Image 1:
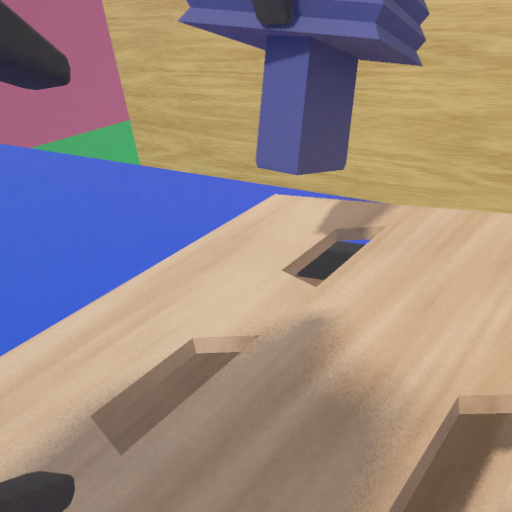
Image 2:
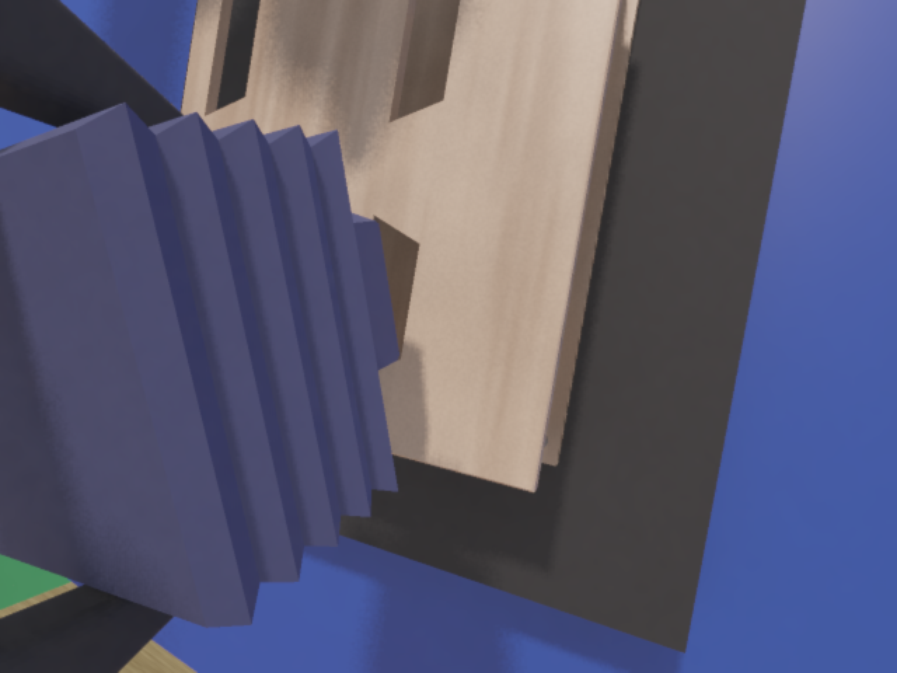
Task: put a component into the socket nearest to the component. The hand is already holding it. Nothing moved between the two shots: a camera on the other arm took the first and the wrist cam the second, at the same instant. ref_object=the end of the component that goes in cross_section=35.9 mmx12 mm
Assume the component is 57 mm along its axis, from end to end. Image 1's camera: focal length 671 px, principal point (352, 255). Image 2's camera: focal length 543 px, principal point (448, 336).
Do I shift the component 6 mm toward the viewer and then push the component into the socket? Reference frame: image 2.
No. That move goes the wrong way. Swing the component's back end 17° toward the top of the picture and 4° toward the viewer, pivoting on its tip. Roll it 12° clockwise, as seen from its back end. Shift the component 6 mm away from the viewer. Then slide it straight in.
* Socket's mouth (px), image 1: (332, 251)
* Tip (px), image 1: (300, 169)
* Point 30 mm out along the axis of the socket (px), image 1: (317, 131)
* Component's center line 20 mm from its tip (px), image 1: (309, 83)
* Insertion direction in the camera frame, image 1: [0.10, 0.91, 0.40]
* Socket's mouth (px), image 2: (385, 297)
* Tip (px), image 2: (364, 292)
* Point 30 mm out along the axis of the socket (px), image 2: (308, 281)
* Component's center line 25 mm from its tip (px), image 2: (266, 322)
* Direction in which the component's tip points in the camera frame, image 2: [0.46, -0.25, 0.85]
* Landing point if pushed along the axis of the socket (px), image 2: (409, 302)
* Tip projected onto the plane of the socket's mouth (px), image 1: (310, 248)

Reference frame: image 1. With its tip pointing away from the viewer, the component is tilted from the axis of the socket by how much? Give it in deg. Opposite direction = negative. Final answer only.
-12

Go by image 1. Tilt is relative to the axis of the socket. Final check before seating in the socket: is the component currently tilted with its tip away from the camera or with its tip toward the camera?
It is tilted with its tip 12° toward the camera.
